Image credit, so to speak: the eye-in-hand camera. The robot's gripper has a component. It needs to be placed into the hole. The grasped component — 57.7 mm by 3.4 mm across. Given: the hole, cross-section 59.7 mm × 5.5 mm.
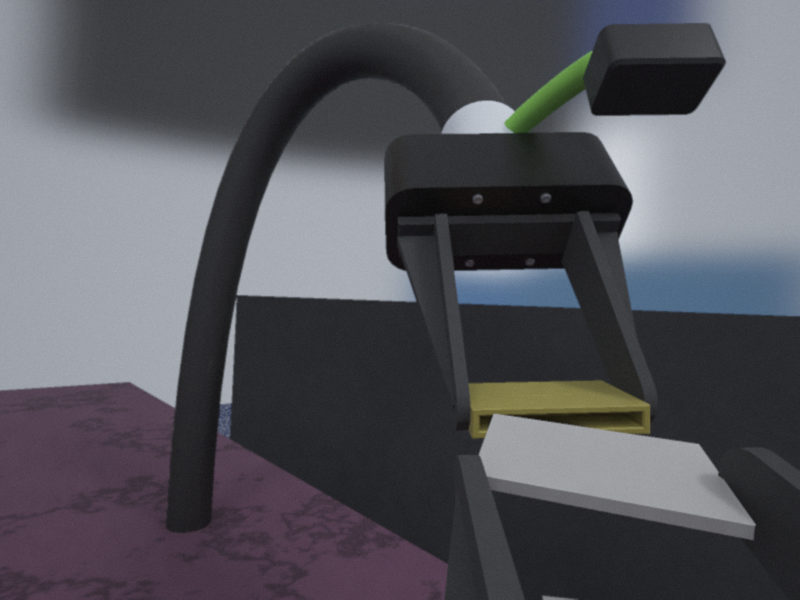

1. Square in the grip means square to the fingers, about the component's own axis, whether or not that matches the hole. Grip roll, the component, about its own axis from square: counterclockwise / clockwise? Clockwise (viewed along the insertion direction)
Clockwise
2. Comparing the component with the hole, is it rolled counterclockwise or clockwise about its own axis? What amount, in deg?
5° clockwise
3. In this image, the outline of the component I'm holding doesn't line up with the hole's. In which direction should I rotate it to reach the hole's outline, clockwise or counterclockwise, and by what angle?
Counterclockwise, 5°.
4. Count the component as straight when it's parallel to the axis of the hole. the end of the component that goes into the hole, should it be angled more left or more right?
left
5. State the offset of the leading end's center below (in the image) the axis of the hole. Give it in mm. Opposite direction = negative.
-5.6
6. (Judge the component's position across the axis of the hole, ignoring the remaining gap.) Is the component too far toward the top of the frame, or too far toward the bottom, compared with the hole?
Too far toward the top
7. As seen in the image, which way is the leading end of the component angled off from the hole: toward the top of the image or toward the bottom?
top
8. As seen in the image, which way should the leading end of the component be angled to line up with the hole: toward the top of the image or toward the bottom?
bottom
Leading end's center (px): (590, 433)
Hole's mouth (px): (561, 421)
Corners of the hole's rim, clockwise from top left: (479, 416), (643, 412), (643, 427), (479, 431)
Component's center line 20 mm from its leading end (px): (595, 461)
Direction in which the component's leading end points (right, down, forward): [0.28, -0.10, 0.95]
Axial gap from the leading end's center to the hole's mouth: 31.1 mm
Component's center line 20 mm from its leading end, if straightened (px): (620, 457)
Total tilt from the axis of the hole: 18°
